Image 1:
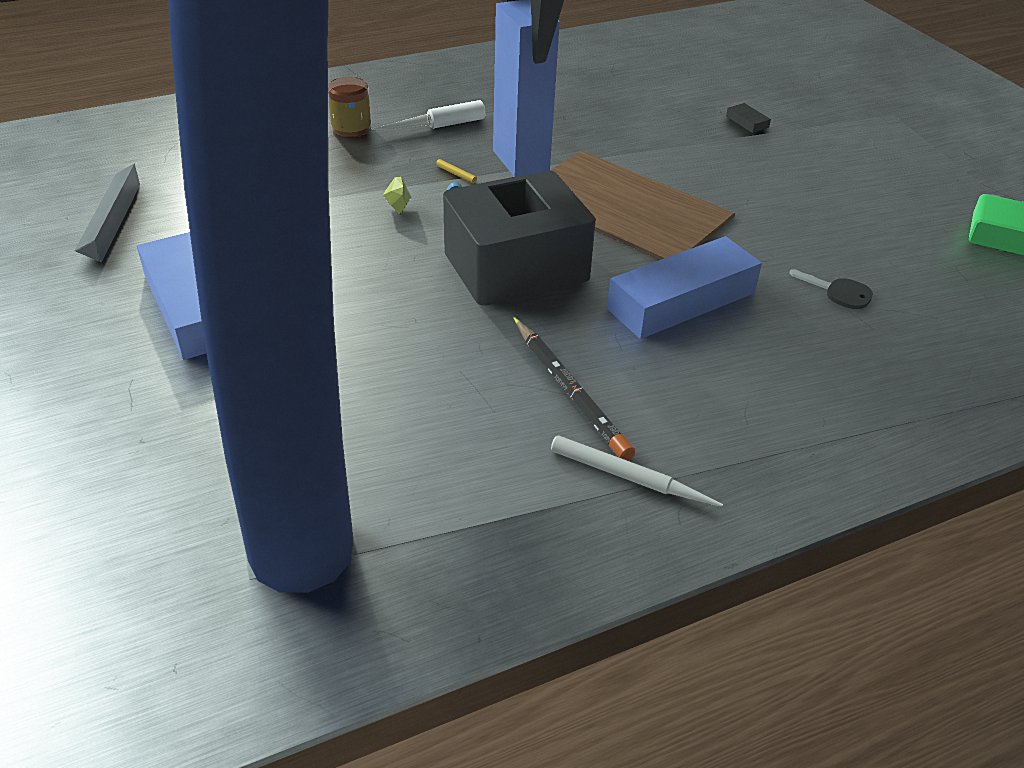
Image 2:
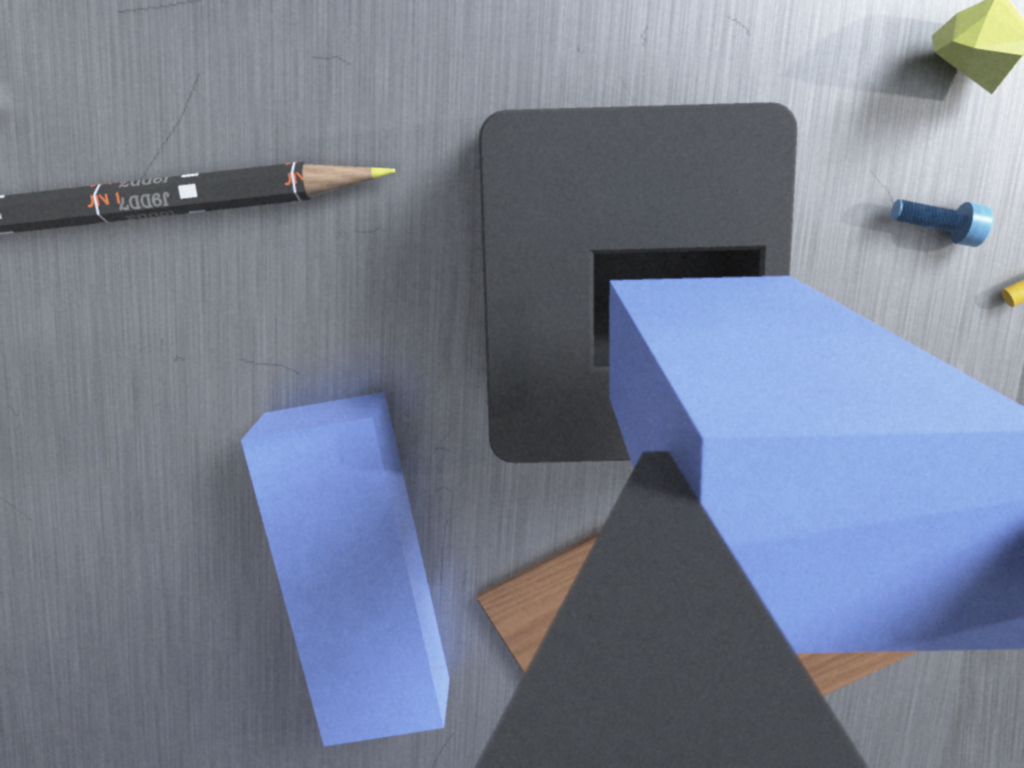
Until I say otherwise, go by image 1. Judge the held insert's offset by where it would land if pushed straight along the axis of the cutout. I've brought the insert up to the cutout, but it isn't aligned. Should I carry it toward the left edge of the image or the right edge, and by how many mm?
The left edge, 0.6 mm
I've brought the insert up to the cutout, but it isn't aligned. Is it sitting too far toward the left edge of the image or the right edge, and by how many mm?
The right edge, 0.6 mm
